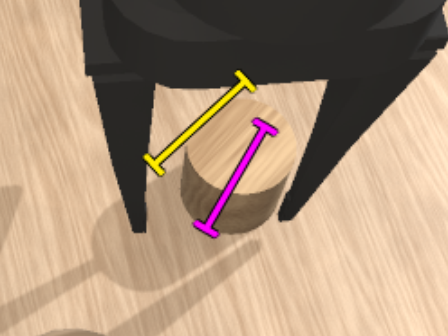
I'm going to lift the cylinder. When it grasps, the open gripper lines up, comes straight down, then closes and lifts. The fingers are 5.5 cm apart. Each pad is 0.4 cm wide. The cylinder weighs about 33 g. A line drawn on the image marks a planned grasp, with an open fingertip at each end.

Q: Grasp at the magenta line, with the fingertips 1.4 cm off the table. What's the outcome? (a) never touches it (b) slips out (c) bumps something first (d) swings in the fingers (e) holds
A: e
